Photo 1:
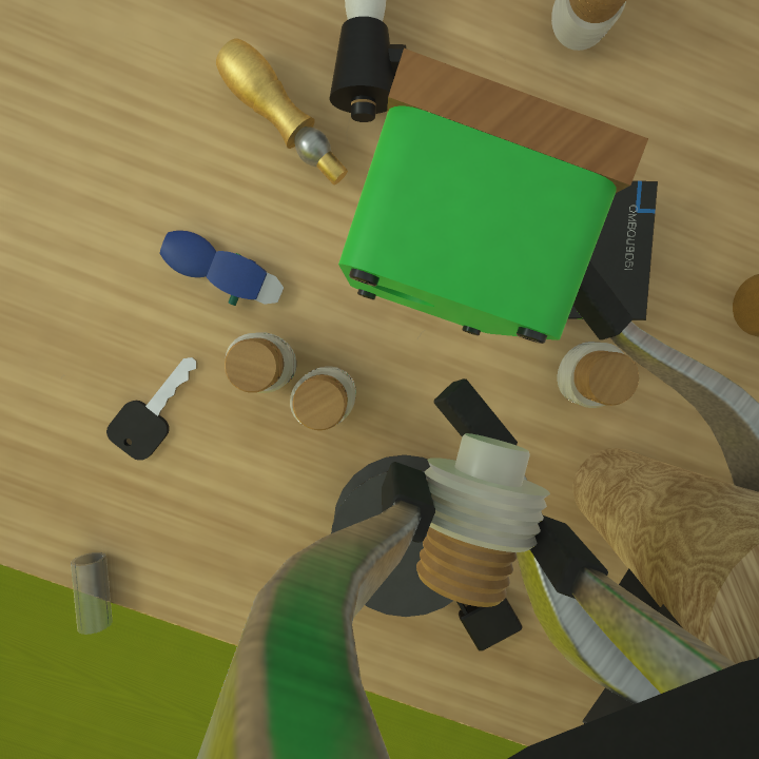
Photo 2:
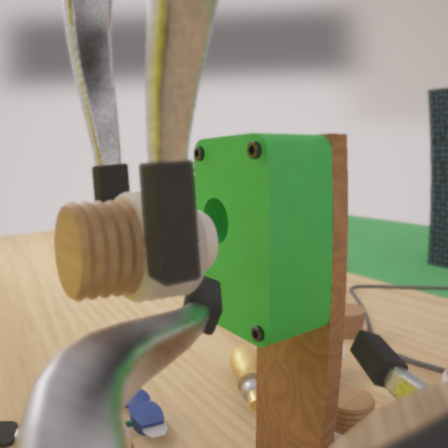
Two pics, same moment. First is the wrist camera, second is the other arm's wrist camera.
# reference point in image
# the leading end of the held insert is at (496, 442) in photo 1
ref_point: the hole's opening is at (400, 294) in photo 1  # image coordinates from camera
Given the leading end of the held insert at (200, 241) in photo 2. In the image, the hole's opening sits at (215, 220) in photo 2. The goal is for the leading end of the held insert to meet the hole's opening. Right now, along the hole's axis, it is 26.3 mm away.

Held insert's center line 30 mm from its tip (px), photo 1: (466, 558)
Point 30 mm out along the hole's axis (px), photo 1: (360, 412)
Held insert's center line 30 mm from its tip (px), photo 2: (94, 250)
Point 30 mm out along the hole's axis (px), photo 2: (139, 230)
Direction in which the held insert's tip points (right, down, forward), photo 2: [0.81, -0.04, 0.59]
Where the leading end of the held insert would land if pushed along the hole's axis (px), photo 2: (275, 229)
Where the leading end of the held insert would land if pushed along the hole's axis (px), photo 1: (534, 340)
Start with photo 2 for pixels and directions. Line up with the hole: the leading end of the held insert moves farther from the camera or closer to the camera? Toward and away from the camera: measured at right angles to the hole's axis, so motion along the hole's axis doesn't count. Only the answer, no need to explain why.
Farther
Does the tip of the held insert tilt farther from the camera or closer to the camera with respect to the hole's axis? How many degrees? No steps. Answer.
Farther, 5°
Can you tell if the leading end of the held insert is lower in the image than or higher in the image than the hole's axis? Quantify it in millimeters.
Lower, 6 mm
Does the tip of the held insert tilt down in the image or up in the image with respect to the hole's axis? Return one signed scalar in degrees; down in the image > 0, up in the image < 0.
3
